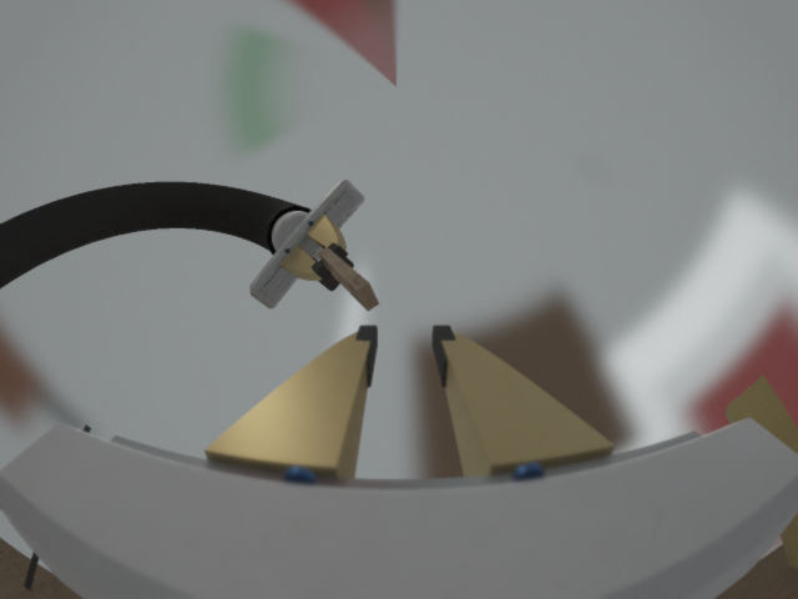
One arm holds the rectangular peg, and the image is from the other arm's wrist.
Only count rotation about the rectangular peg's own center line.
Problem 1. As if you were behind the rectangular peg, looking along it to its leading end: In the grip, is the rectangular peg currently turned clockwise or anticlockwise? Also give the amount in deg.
anticlockwise, 19°
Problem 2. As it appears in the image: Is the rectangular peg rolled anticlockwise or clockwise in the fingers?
clockwise
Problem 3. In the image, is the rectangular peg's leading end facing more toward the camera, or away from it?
toward
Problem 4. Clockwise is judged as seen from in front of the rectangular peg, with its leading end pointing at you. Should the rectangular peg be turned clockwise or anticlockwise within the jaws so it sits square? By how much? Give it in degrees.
anticlockwise, 19°
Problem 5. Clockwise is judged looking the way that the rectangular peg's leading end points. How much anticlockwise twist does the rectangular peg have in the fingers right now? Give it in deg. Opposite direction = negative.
19
